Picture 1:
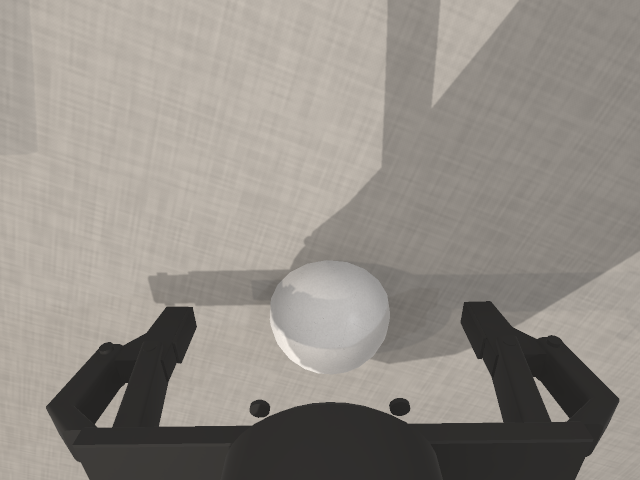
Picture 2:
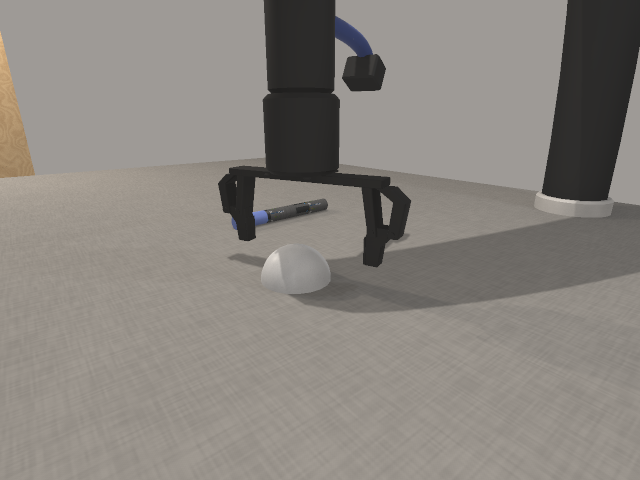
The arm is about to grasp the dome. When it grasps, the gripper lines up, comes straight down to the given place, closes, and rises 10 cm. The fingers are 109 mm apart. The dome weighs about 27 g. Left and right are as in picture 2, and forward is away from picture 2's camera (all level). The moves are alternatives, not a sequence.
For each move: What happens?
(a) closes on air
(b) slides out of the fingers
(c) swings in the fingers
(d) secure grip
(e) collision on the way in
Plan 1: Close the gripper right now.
b
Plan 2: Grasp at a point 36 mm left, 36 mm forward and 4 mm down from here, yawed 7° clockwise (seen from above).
e
